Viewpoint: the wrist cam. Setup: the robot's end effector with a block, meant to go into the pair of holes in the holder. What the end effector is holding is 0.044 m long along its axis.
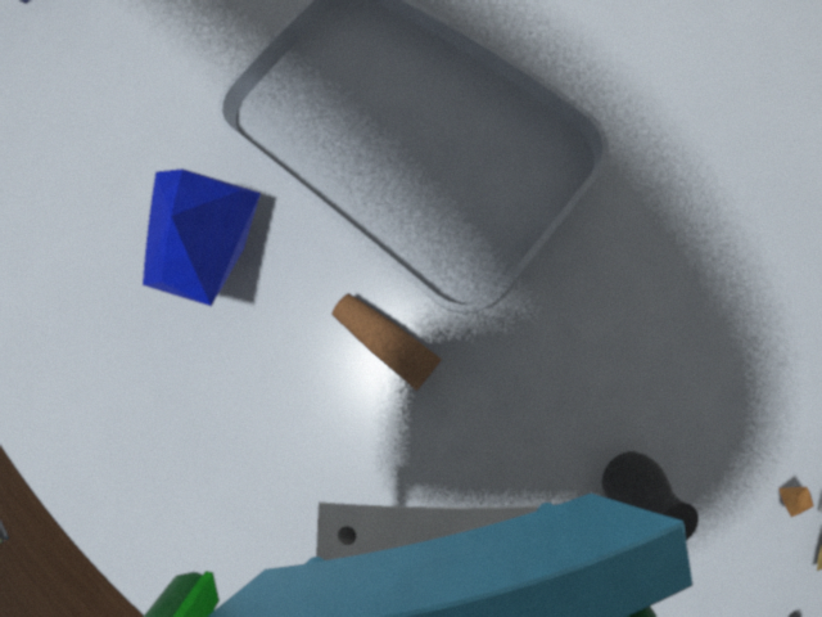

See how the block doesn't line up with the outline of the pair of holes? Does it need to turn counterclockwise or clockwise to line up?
clockwise

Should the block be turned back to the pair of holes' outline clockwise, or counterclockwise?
clockwise

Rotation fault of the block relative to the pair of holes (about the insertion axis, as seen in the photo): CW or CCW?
CCW

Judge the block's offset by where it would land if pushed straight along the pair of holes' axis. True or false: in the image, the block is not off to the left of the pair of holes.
False

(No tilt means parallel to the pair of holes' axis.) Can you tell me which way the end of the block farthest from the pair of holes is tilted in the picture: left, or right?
Right

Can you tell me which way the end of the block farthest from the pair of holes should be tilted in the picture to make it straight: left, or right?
Left

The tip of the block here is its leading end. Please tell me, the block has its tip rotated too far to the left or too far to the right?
Too far to the left.

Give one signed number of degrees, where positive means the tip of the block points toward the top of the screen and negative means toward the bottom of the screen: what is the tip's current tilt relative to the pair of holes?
10

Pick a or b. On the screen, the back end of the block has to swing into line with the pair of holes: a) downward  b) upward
b

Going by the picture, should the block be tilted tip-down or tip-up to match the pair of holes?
tip-down
